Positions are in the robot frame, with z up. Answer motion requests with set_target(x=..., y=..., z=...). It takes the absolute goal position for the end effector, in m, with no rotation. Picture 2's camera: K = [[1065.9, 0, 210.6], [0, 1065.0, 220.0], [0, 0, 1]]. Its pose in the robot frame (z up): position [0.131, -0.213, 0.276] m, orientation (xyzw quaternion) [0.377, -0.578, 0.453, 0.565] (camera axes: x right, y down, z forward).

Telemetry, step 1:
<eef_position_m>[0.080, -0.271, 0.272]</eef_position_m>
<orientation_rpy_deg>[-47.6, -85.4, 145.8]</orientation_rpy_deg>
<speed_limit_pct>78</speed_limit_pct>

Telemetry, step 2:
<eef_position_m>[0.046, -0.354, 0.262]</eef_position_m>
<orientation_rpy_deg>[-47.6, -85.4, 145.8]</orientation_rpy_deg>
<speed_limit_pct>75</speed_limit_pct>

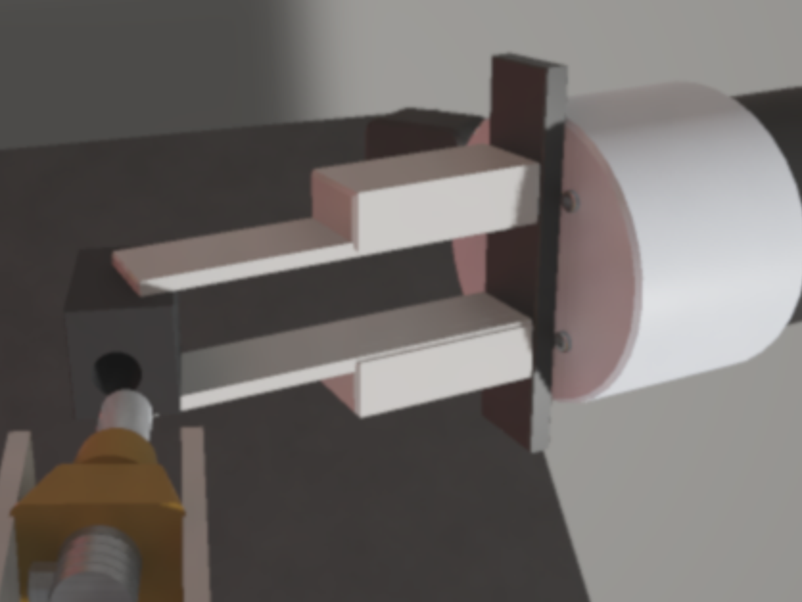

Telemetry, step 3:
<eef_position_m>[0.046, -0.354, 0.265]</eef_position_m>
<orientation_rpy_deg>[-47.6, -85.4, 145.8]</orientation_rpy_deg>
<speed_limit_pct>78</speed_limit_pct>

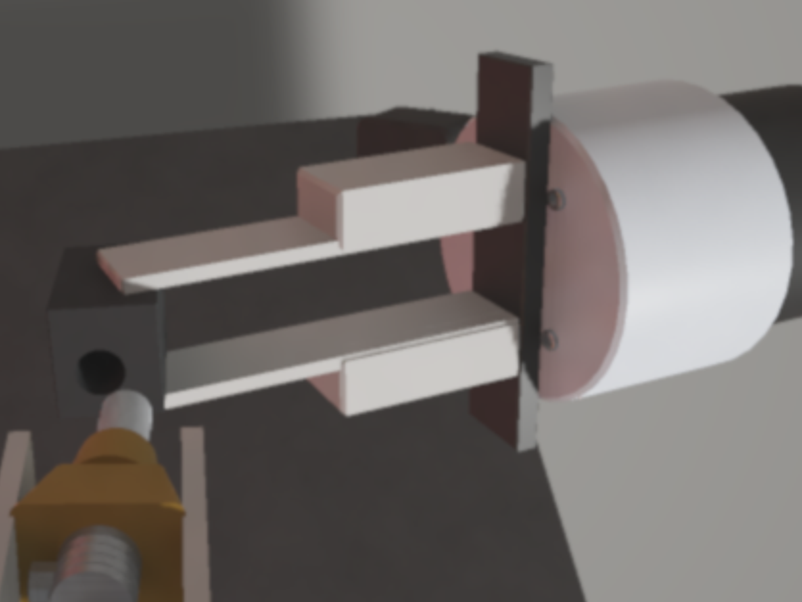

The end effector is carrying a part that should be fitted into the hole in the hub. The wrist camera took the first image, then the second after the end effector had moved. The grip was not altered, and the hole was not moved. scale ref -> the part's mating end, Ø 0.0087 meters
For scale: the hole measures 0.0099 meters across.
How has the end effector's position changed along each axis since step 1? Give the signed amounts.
[-0.034, -0.083, -0.007]
